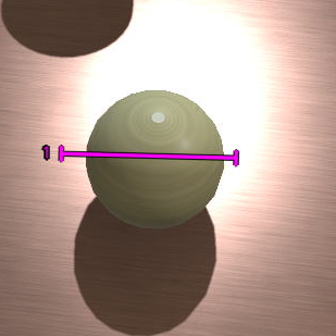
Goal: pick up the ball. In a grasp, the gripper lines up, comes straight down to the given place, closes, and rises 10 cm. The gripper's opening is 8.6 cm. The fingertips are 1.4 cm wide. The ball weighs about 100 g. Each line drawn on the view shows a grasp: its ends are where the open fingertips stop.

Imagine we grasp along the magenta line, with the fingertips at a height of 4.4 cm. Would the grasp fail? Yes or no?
No
